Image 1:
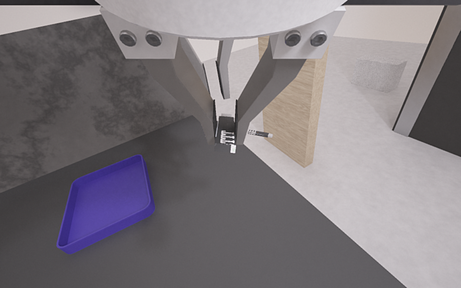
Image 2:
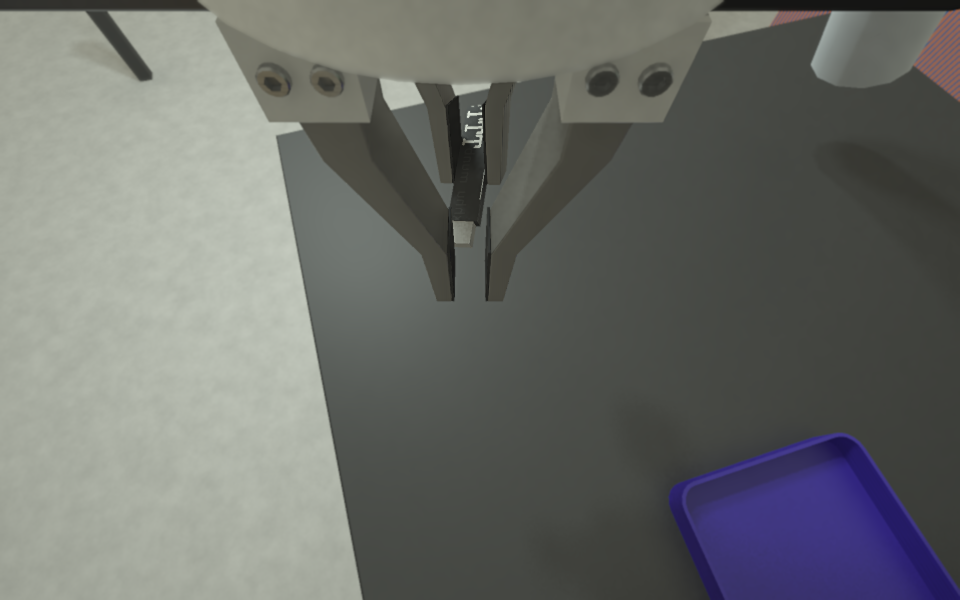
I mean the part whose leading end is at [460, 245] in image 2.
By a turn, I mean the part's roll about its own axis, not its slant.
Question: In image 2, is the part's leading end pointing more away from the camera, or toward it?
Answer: Toward
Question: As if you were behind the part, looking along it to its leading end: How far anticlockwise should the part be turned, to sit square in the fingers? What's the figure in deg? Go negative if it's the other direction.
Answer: 5
